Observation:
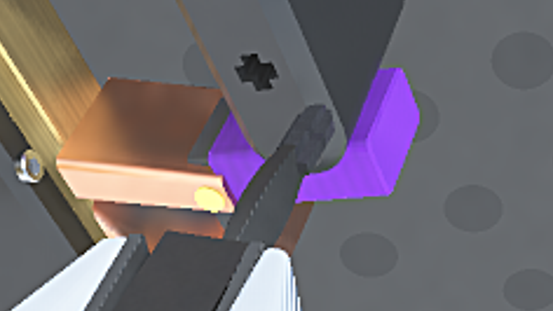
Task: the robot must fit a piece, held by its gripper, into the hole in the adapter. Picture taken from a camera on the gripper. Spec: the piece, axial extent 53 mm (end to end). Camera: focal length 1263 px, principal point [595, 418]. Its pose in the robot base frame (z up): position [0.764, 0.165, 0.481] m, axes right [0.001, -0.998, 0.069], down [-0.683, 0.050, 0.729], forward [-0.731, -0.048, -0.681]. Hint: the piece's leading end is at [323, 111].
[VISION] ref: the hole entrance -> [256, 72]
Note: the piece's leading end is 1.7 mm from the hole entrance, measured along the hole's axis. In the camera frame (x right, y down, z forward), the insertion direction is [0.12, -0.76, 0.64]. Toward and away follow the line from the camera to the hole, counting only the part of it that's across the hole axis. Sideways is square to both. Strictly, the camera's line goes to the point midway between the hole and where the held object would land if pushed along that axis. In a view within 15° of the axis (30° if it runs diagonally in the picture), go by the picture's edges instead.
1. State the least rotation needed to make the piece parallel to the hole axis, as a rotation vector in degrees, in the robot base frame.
[6, 1, 0]
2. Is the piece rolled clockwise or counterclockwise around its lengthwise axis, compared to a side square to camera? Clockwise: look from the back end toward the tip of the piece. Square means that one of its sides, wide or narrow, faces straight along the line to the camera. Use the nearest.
counterclockwise
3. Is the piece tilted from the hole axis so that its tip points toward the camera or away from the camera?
toward
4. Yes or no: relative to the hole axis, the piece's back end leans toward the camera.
no
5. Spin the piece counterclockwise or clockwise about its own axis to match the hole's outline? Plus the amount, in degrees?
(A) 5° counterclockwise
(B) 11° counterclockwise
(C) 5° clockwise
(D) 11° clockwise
B
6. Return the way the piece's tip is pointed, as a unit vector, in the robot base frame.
[0.06, -0.29, -0.96]
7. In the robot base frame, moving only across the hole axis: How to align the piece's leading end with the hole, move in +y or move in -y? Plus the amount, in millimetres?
+y, 8.5 mm
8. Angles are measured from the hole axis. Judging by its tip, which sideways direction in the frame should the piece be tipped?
Left
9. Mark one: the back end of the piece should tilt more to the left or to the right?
right
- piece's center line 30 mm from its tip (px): [230, 266]
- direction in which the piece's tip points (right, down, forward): [0.22, -0.75, 0.62]
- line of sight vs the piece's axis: 44°
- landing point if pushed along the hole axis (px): [326, 103]
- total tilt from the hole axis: 6°
